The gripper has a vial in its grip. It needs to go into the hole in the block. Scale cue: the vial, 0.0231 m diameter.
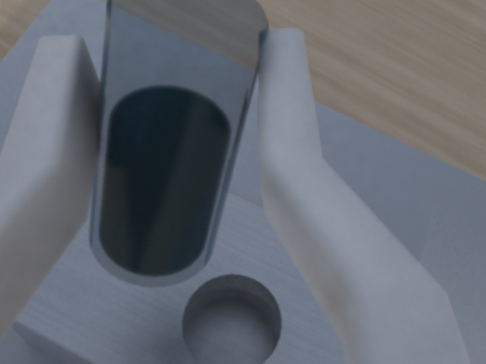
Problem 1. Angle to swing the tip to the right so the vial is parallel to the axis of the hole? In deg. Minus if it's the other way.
7
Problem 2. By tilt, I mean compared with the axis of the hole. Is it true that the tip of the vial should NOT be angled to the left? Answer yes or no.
yes
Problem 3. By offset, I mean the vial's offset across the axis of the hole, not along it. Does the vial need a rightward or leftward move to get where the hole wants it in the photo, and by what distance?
Rightward, 17.1 mm
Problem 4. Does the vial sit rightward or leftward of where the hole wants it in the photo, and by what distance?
Leftward, 17.1 mm
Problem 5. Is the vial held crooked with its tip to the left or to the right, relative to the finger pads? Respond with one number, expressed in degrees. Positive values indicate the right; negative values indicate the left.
-14
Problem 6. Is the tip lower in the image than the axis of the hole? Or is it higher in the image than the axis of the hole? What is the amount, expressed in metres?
higher, 0.0028 m
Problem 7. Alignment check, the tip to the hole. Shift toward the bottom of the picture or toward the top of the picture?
down
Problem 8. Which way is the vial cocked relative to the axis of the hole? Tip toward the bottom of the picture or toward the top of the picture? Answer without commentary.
down
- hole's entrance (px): (232,323)
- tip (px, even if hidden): (152,238)
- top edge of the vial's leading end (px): (156,195)
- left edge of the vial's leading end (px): (95,231)
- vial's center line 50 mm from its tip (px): (187,26)
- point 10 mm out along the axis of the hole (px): (233,313)
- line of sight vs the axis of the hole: 13°
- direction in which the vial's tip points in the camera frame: [-0.23, 0.73, 0.65]
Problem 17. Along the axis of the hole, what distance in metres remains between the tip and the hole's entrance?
Unclear when looking along the axis: about 0.0380 to 0.0590 m. A side view would help.
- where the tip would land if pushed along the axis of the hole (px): (163,309)
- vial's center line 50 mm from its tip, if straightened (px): (133,114)
